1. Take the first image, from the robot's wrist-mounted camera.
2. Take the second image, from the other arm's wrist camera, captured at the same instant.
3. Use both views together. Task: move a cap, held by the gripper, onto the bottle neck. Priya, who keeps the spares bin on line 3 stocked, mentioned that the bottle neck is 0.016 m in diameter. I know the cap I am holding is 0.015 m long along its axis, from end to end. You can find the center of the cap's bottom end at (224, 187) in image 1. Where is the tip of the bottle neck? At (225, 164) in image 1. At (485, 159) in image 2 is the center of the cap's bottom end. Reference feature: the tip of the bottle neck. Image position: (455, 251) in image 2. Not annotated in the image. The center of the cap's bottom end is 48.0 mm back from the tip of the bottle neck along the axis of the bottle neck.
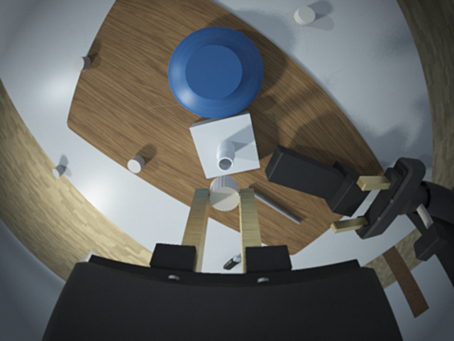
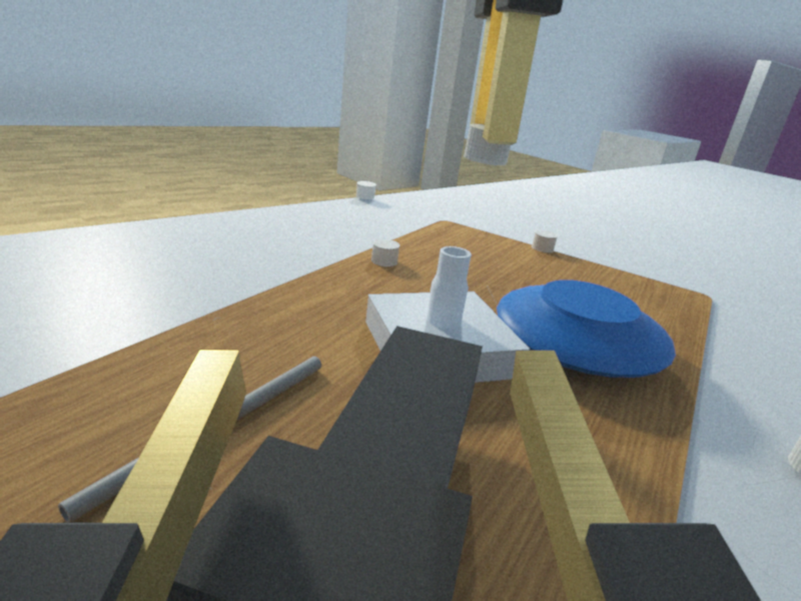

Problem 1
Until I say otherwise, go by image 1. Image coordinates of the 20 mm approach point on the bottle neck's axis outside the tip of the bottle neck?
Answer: (224, 175)

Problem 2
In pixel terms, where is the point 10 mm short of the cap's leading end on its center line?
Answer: (224, 195)

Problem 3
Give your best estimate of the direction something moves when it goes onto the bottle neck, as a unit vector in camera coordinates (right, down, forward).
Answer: [-0.01, -0.49, 0.87]

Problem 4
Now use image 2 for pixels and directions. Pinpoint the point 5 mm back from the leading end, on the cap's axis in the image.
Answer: (487, 149)

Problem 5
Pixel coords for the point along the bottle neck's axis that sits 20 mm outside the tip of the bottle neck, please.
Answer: (462, 214)

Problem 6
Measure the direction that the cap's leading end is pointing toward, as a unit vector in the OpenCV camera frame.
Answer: [-0.15, 0.88, 0.45]

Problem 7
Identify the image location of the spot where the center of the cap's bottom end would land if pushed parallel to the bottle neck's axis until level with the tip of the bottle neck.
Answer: (467, 253)

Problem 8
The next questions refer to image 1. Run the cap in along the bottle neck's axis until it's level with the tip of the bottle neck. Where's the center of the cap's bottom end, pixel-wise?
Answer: (225, 158)

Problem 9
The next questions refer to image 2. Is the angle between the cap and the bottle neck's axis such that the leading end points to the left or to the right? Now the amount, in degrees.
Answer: 1.8° left

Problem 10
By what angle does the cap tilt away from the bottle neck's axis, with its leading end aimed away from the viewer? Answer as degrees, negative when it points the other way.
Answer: 0.9

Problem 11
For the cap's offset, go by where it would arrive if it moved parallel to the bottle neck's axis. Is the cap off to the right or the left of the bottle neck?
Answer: It's off to the right.

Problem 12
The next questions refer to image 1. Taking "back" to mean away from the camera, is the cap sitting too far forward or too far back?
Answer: too far forward

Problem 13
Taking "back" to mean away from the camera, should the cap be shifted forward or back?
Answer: back
